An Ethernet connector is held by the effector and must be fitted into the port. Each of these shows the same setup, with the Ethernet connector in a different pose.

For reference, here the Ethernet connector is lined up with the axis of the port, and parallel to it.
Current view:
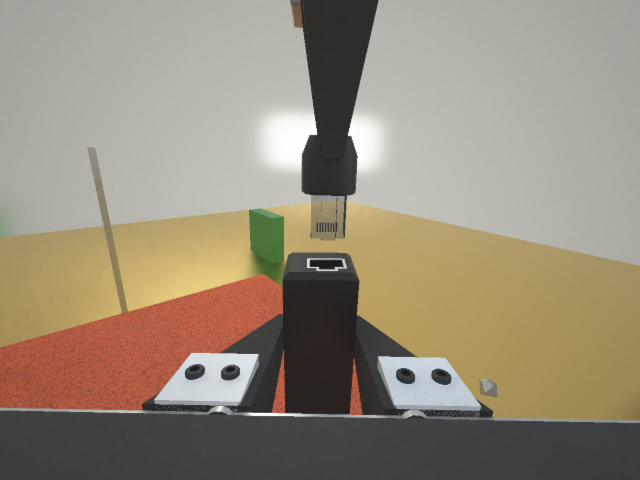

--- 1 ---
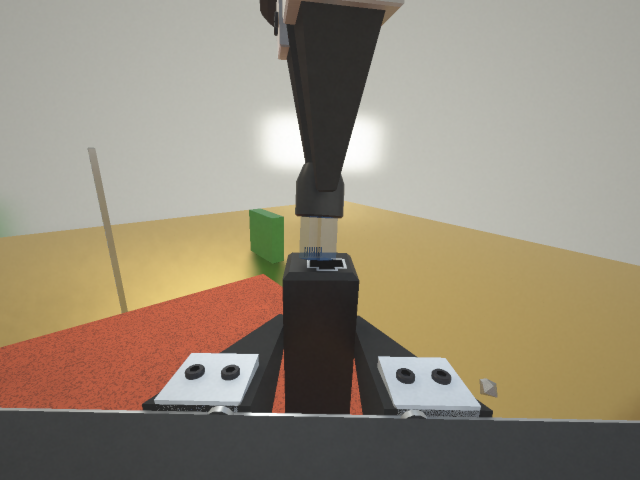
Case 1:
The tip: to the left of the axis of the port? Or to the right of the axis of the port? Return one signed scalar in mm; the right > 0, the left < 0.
-3.2
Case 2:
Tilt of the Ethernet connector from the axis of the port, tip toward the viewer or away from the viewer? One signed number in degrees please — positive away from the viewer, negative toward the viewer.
-16
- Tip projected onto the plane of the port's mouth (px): (317, 263)
